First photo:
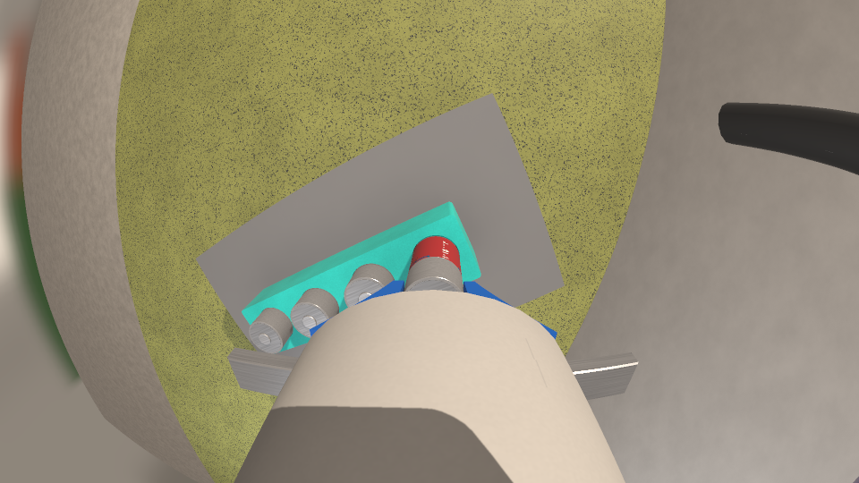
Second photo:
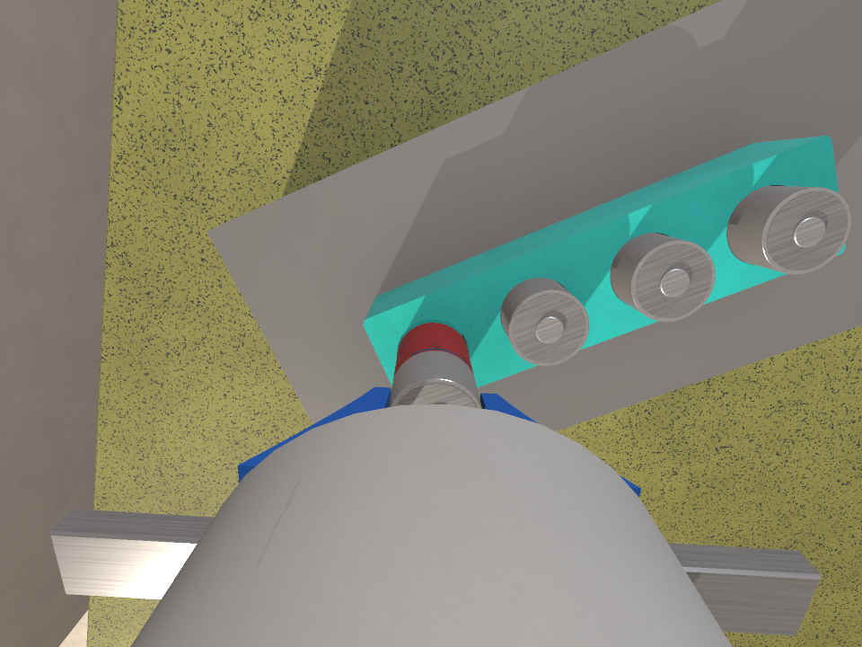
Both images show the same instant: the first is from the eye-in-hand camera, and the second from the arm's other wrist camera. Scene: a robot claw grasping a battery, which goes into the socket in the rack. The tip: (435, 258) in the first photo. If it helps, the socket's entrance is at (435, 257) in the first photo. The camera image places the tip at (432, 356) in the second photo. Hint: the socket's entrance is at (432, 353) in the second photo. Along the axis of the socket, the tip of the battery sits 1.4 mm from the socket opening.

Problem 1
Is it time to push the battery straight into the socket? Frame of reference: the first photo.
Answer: Yes. It's lined up and straight, so guide it straight in.
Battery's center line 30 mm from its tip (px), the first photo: (434, 283)
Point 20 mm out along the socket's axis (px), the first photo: (435, 273)
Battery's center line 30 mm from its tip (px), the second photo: (434, 391)
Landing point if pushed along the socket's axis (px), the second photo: (432, 354)
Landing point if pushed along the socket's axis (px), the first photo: (435, 257)
